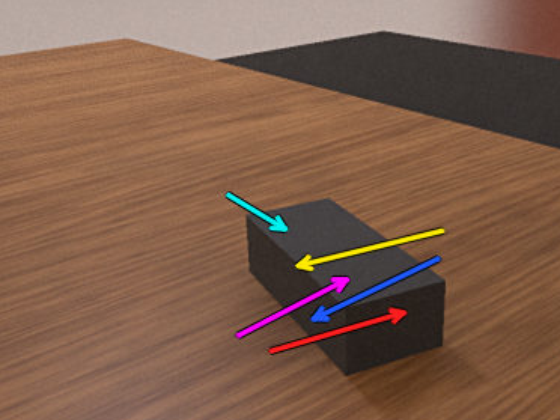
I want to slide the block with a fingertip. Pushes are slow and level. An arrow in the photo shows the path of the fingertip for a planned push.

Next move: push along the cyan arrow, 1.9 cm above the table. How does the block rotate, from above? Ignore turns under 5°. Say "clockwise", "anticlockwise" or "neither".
neither
